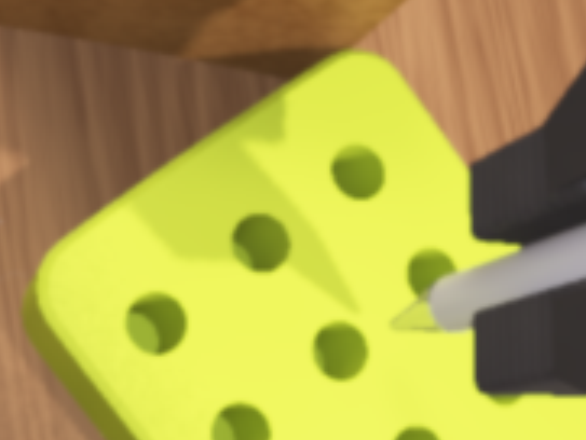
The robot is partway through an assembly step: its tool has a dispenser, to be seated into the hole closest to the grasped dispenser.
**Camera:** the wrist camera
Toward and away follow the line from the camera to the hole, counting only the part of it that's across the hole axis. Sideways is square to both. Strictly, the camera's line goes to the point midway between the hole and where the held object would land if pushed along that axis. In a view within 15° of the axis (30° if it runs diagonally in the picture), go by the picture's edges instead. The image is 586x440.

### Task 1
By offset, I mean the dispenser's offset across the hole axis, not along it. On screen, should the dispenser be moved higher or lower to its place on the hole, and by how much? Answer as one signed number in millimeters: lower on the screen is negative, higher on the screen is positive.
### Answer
-1 mm

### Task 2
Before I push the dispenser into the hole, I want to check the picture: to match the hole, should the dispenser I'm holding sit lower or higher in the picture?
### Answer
lower

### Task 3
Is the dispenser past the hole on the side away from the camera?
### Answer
Yes

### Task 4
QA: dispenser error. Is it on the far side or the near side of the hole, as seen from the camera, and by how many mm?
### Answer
Far side, 7 mm

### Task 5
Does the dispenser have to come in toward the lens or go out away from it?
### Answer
in
